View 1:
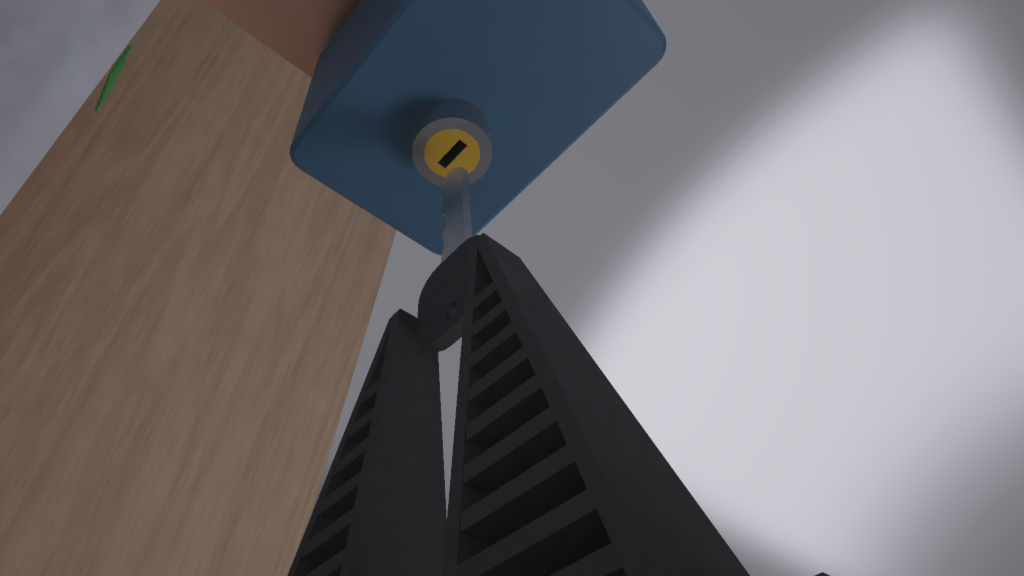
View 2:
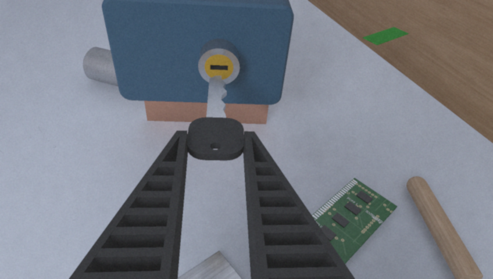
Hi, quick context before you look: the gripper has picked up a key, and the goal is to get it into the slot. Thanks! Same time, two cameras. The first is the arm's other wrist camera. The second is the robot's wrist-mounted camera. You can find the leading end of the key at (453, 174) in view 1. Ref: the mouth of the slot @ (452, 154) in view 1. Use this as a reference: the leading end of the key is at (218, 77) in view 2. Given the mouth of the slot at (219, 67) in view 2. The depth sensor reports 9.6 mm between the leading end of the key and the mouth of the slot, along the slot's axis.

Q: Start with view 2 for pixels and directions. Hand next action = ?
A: It's lined up and straight, so push it straight in.

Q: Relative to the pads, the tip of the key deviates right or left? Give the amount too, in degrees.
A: Right, 1°

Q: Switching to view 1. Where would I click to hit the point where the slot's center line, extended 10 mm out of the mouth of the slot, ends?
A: (453, 174)

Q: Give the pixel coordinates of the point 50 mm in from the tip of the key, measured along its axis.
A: (457, 312)

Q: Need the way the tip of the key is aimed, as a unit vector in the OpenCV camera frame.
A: [-0.08, -0.66, 0.74]

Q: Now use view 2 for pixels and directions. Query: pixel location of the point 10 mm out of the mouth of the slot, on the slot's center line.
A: (218, 78)

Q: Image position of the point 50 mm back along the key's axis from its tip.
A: (215, 148)

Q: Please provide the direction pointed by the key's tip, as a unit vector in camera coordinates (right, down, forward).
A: [-0.04, -0.66, 0.75]

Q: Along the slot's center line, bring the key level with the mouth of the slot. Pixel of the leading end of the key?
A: (219, 67)

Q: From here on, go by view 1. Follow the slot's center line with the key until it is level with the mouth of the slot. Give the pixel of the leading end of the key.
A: (452, 154)
